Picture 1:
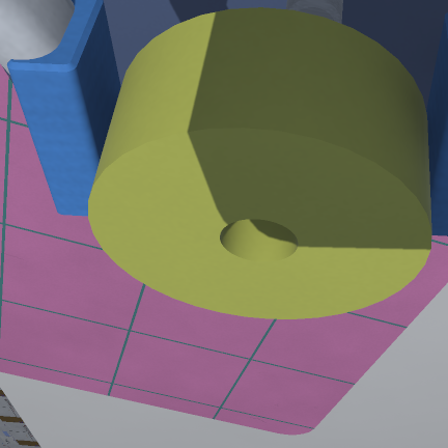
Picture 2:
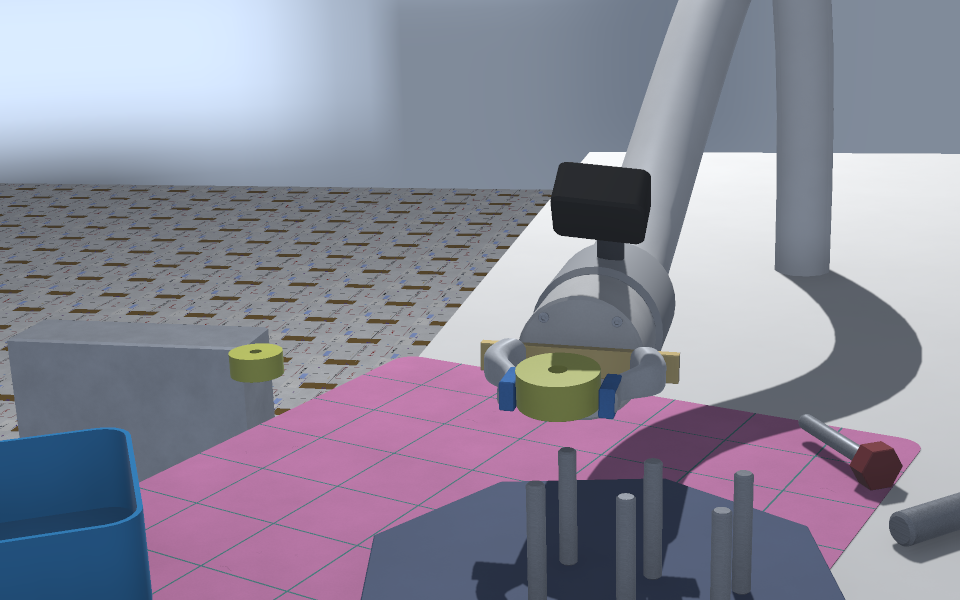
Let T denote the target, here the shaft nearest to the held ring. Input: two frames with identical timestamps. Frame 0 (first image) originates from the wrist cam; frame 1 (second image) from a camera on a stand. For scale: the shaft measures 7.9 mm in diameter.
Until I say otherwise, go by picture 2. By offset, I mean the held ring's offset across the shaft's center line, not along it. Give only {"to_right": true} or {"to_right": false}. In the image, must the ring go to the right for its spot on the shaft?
{"to_right": true}
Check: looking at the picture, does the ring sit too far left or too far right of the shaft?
Too far left
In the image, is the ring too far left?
Yes
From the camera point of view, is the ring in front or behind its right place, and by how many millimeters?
Behind, 0.9 mm
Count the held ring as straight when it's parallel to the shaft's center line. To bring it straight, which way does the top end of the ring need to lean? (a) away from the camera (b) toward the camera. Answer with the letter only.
a
